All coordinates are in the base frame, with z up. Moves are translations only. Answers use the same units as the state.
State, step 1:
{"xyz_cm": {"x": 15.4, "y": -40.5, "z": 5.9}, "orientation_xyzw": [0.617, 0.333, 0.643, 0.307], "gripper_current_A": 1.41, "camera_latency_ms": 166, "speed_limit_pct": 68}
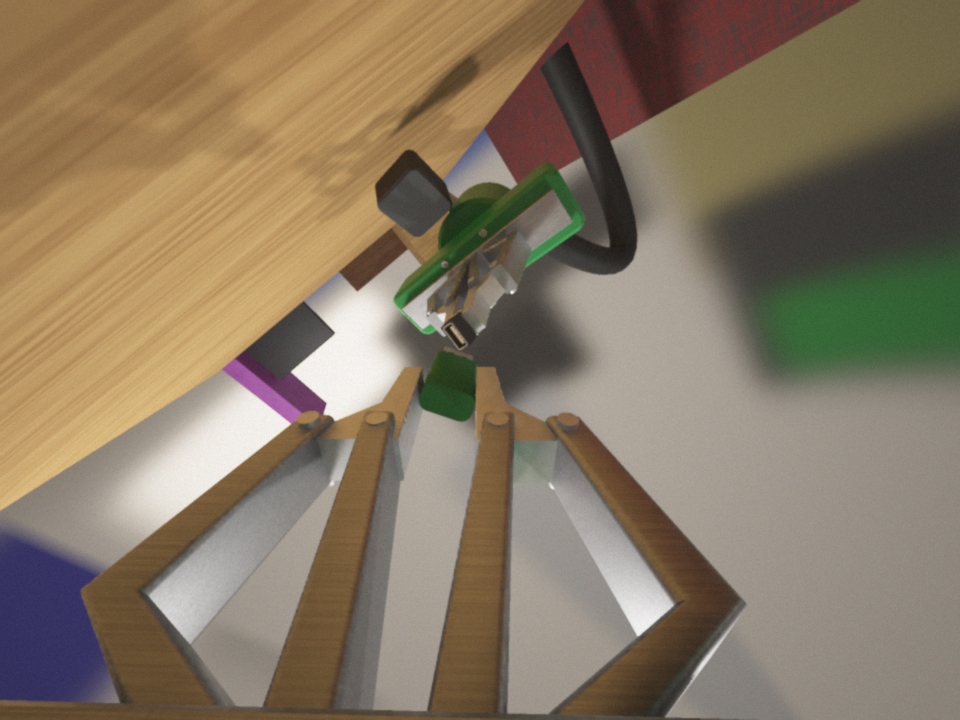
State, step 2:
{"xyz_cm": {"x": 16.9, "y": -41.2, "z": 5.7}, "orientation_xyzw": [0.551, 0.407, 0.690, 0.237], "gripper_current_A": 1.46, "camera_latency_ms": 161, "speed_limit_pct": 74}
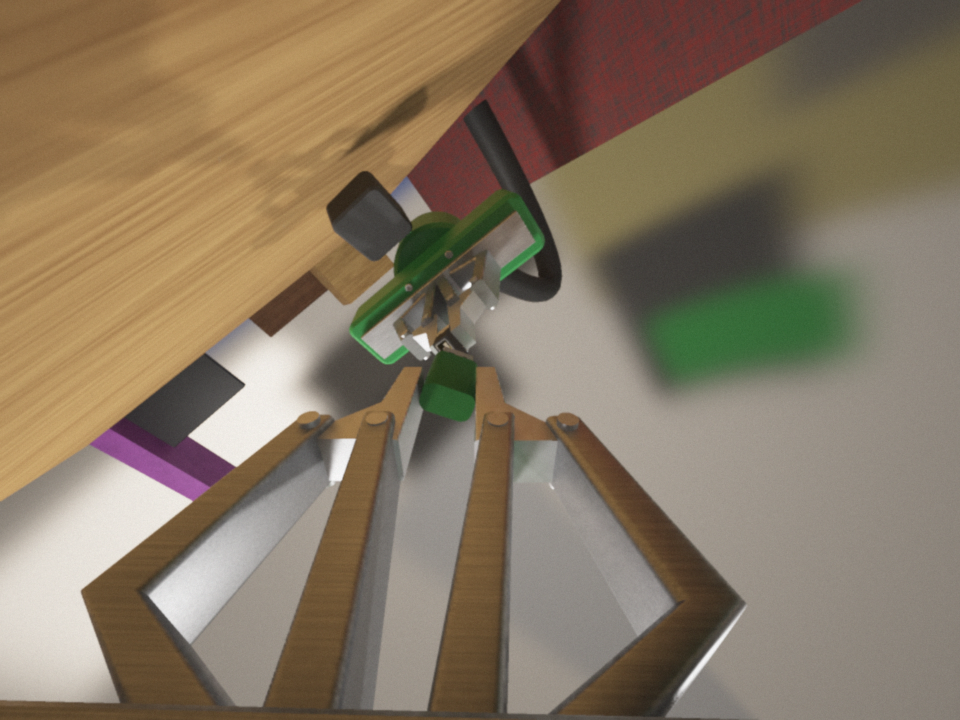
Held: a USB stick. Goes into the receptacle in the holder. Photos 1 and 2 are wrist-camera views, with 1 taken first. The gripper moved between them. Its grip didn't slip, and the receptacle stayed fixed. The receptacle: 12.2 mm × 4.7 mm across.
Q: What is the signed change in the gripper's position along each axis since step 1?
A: {"x": 1.5, "y": -0.7, "z": -0.2}
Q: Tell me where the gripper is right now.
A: {"x": 16.9, "y": -41.2, "z": 5.7}
